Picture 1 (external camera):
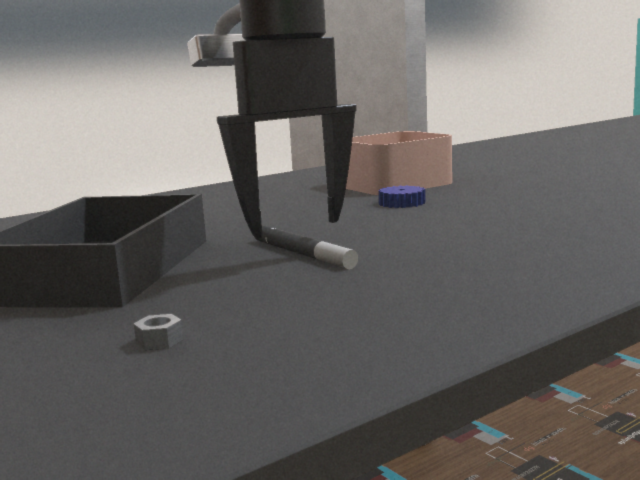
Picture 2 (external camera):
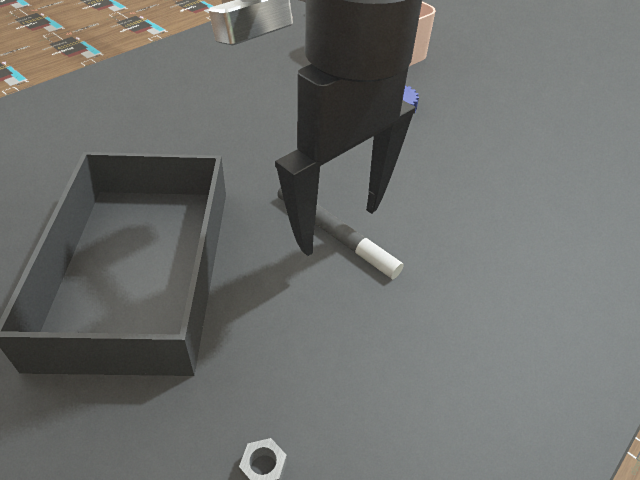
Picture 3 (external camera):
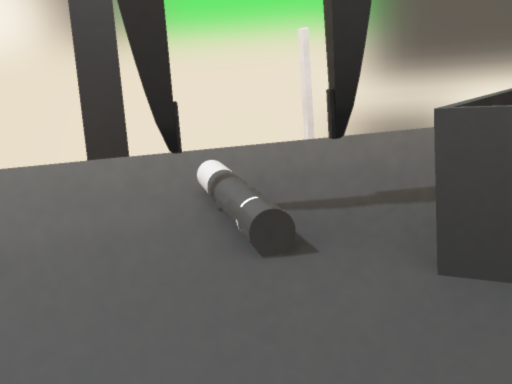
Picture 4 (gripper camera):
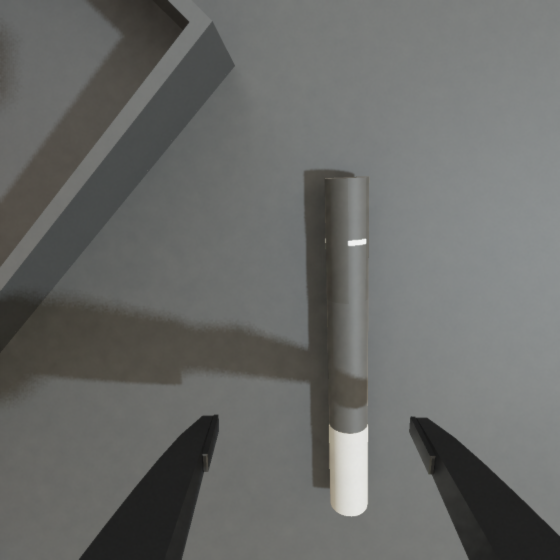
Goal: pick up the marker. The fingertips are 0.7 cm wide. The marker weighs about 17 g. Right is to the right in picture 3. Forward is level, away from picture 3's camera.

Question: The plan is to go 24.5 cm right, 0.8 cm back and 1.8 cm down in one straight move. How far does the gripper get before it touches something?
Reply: About 8.1 cm
